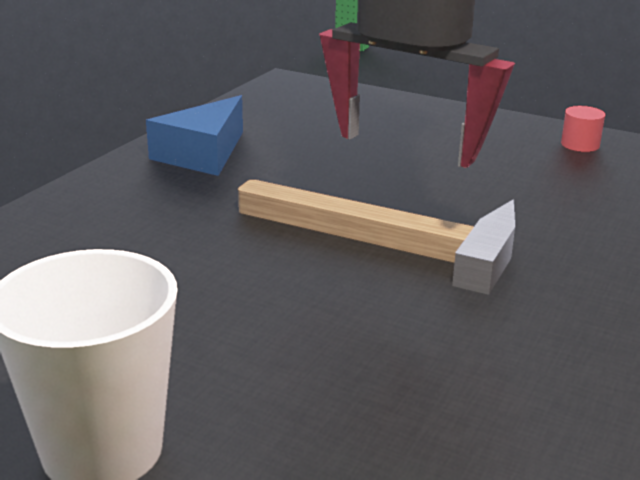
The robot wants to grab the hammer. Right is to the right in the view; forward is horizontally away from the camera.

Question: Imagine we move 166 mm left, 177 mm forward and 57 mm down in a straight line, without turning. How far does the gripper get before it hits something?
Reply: About 181 mm
